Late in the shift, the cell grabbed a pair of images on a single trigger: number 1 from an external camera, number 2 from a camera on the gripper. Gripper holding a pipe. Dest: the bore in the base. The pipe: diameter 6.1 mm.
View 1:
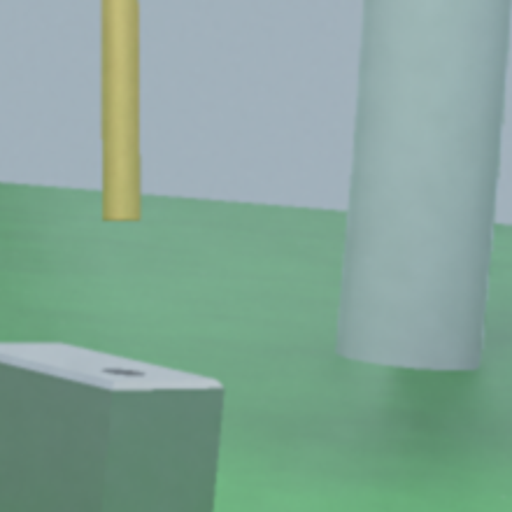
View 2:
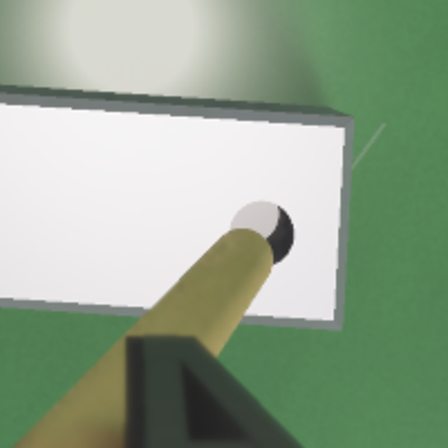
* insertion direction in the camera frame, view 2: [0.00, 0.12, 0.99]
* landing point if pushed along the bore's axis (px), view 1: (108, 369)
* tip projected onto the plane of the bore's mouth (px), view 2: (231, 236)
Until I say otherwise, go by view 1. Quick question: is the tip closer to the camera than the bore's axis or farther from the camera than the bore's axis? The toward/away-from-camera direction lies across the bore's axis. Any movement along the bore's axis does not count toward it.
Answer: farther
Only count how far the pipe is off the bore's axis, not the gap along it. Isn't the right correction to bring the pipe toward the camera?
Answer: Yes
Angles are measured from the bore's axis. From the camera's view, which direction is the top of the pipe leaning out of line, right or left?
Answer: Left
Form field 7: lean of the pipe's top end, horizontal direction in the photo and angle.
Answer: Left, 5°
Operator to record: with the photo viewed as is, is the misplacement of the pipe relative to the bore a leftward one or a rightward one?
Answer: Leftward
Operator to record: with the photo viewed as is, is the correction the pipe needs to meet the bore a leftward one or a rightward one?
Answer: Rightward
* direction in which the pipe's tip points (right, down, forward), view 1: [0.01, 1.00, 0.01]
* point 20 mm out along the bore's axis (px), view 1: (134, 247)
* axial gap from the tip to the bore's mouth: 23.9 mm
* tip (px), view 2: (242, 259)
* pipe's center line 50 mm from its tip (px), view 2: (186, 329)
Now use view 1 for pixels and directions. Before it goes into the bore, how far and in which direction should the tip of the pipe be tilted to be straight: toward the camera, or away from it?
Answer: 6° away from the camera
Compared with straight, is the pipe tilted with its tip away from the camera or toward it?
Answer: It's tilted with its tip toward the camera.
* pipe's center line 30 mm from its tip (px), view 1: (120, 31)
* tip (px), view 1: (121, 220)
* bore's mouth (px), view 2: (261, 233)
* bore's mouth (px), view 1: (123, 372)
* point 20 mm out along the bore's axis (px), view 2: (273, 252)
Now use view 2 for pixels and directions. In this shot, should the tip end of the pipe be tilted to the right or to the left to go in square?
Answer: It should be tilted to the left.
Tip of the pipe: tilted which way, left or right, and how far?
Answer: 8° to the right
